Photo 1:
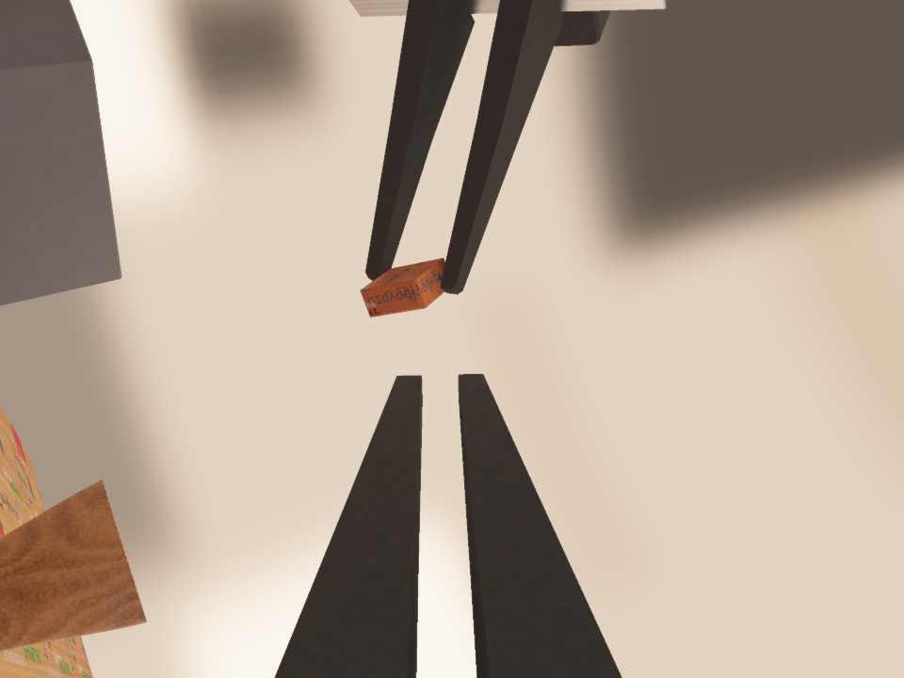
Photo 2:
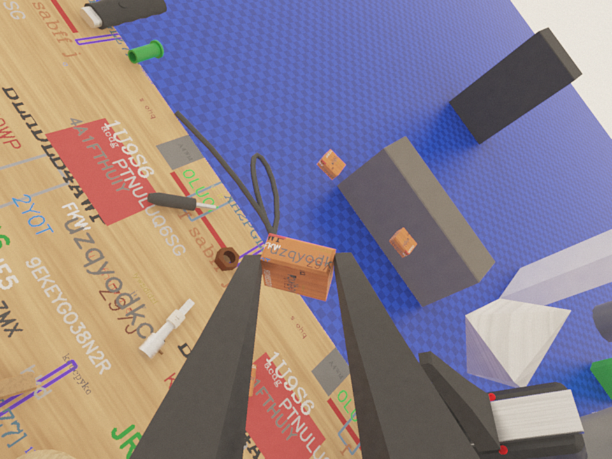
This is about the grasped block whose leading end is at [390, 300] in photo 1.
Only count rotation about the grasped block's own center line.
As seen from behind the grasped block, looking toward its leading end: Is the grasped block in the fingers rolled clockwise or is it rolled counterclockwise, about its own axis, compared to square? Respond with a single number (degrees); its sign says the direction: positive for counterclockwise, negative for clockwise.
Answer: -17
